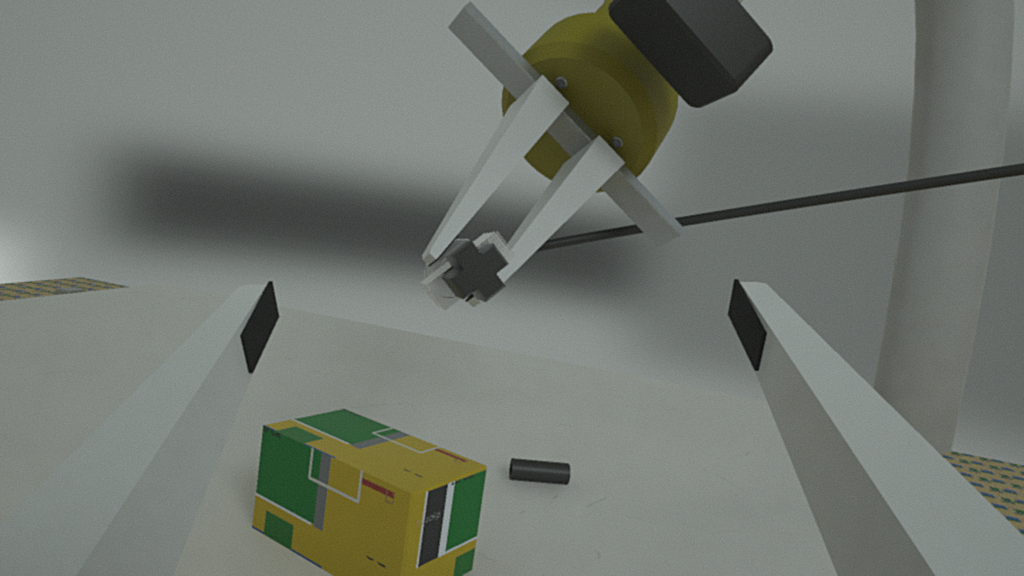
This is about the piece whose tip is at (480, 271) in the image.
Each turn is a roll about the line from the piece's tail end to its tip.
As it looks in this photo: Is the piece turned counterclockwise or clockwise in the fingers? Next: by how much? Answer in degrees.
clockwise, 8.9°
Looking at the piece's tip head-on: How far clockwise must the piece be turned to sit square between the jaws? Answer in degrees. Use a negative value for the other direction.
-8.9
